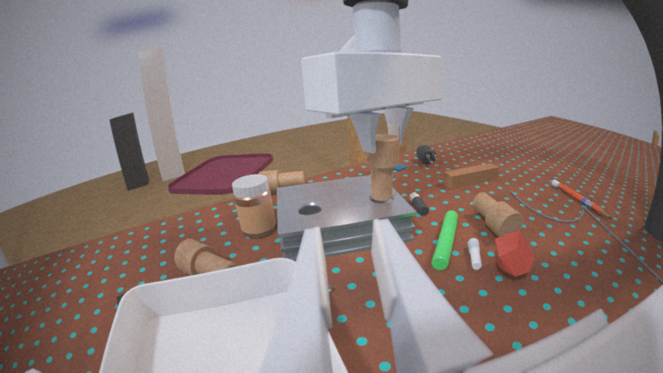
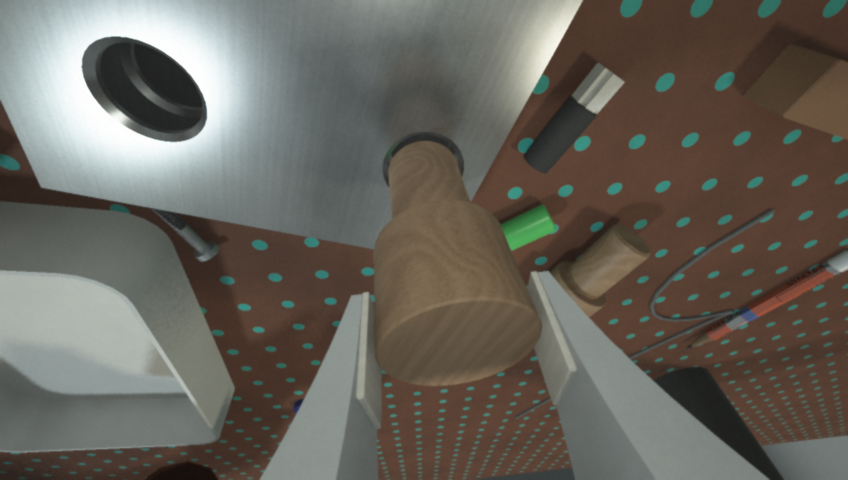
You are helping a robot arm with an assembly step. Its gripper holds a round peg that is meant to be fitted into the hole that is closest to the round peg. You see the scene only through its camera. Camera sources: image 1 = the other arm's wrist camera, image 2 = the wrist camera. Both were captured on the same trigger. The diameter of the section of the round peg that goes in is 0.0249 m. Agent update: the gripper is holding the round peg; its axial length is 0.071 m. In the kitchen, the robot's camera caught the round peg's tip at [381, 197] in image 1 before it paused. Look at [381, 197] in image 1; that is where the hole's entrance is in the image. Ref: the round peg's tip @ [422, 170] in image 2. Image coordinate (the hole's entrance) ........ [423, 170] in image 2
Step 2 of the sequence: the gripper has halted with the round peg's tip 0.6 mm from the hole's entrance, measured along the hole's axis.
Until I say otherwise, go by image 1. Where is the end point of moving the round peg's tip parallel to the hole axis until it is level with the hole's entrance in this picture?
[381, 197]

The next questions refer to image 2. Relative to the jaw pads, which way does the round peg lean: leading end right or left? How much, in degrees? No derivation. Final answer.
left, 2°

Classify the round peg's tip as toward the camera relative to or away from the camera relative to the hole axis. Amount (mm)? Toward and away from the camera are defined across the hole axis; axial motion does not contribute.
toward, 0.2 mm

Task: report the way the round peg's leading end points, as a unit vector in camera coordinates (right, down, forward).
[-0.14, -0.69, 0.71]

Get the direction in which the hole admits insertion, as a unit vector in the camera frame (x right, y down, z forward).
[-0.10, -0.69, 0.72]

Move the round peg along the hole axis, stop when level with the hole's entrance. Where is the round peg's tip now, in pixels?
[422, 169]

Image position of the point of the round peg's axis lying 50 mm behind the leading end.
[444, 276]

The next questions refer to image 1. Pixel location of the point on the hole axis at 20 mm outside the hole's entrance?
[381, 181]

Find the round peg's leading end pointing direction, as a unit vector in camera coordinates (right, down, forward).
[0.04, 0.93, 0.37]

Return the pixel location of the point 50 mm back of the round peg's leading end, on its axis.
[382, 155]

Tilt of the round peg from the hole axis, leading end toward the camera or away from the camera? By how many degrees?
toward, 1°

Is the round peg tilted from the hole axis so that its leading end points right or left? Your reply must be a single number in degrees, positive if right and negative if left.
-2

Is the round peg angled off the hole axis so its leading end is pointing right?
no
